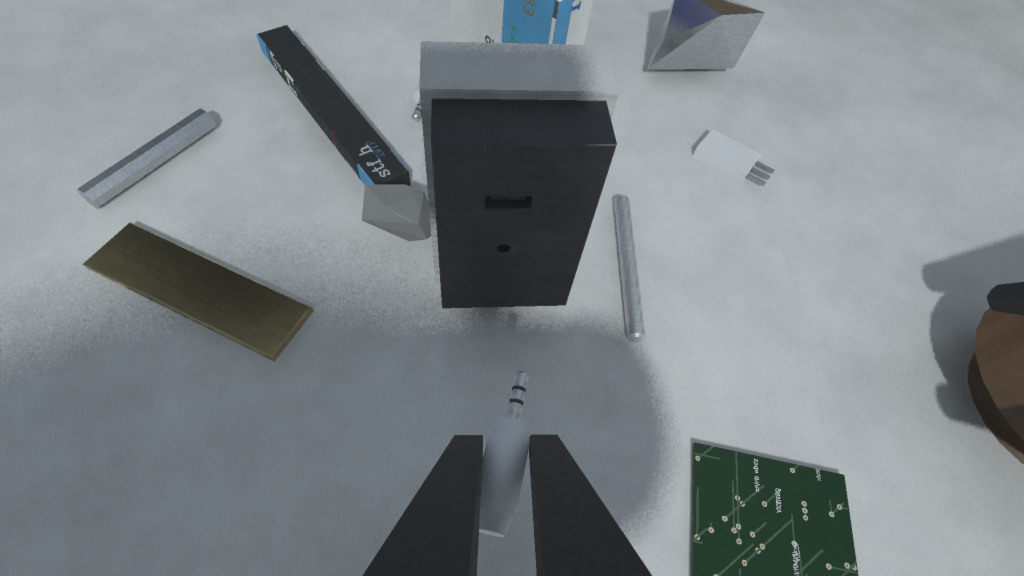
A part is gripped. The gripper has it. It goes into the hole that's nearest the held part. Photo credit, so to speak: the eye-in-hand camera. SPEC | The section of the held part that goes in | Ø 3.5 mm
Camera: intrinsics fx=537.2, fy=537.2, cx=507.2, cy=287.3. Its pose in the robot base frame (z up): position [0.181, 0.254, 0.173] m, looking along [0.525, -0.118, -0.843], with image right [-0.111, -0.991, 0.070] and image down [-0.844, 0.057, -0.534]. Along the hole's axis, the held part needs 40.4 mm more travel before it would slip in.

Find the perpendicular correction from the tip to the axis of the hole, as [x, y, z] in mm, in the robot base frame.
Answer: [0.1, 2.3, -0.1]
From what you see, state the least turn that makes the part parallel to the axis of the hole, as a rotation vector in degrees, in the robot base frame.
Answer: [0, 1, 15]
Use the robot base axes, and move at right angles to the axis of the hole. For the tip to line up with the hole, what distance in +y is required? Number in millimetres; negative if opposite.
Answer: 2
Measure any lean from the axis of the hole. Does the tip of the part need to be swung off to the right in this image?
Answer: No.
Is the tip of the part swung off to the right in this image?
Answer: Yes.
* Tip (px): [522, 373]
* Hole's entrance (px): [503, 248]
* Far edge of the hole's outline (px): [504, 252]
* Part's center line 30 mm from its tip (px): [498, 492]
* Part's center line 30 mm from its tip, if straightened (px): [532, 494]
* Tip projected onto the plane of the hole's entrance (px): [511, 247]
